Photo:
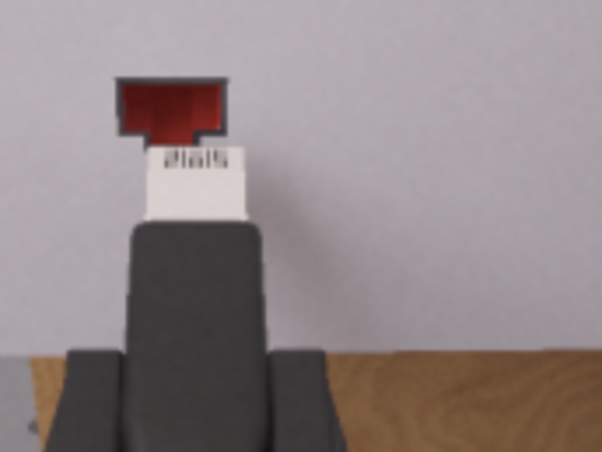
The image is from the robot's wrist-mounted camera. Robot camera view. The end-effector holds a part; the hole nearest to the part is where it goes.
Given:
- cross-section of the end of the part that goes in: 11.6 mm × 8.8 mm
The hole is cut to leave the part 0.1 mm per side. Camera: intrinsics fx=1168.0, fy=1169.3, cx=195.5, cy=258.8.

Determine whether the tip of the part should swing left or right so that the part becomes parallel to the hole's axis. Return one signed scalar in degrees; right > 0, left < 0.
-1
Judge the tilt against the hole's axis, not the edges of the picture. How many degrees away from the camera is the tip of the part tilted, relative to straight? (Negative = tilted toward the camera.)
-6°
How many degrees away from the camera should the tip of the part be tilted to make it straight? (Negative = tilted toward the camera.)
6°
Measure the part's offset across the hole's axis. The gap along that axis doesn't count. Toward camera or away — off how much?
7 mm away from the camera.
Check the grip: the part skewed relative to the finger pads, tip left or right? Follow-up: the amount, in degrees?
0°
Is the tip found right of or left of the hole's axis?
right
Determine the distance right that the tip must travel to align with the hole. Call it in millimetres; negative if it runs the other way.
-3
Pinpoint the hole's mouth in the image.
[171, 107]
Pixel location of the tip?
[195, 165]
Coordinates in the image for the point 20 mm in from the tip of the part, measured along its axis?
[195, 283]
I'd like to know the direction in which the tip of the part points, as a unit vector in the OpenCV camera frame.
[0.00, -0.72, 0.69]
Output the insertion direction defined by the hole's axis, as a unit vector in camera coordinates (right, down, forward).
[-0.02, -0.65, 0.76]
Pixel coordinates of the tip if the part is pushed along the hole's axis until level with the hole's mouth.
[195, 152]
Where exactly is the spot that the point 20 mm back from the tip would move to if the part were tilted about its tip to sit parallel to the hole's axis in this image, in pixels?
[199, 271]
